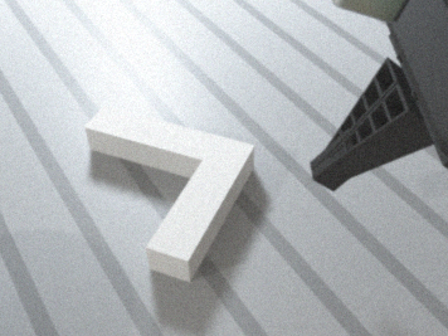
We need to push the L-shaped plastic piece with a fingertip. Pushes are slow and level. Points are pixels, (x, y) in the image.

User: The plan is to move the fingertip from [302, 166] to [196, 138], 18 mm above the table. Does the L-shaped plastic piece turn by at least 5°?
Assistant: Yes
